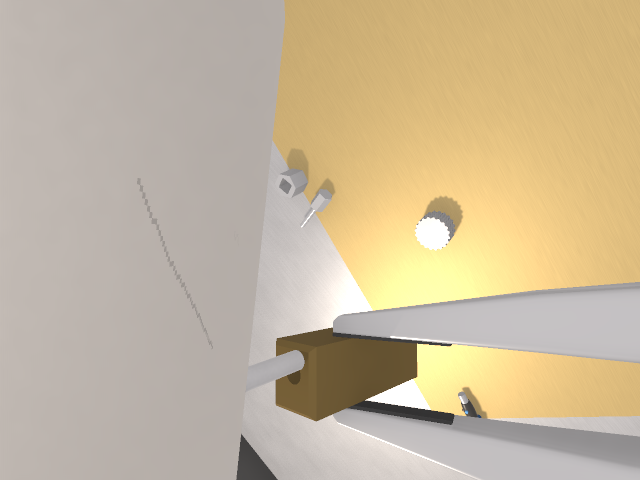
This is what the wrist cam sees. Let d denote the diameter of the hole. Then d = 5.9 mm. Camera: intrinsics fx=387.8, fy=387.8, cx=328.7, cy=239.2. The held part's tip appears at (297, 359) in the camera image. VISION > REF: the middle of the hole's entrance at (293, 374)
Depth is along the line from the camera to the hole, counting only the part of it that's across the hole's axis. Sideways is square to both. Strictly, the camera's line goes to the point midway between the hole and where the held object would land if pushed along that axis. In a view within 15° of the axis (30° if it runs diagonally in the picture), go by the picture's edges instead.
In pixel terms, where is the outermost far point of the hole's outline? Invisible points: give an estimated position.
(287, 375)
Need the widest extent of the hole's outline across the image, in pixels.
22 px
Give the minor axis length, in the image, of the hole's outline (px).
13 px
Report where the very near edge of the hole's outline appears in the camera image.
(300, 372)
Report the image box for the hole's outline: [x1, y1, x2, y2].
[286, 363, 300, 384]
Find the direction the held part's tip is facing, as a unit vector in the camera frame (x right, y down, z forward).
[0.63, -0.02, 0.78]
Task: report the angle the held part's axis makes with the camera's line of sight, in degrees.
47°
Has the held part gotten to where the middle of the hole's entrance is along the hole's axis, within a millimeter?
Yes
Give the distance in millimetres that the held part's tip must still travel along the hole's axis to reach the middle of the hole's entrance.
0.4 mm
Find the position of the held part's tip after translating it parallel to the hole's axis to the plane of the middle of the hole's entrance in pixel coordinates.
(298, 359)
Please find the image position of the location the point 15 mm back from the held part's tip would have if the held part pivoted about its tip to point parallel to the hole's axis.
(254, 371)
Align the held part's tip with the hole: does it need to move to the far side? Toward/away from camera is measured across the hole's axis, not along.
Yes
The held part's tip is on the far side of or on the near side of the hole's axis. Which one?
Near side
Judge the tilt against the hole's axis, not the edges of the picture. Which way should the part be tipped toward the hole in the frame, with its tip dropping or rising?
dropping
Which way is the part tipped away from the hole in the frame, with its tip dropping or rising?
rising
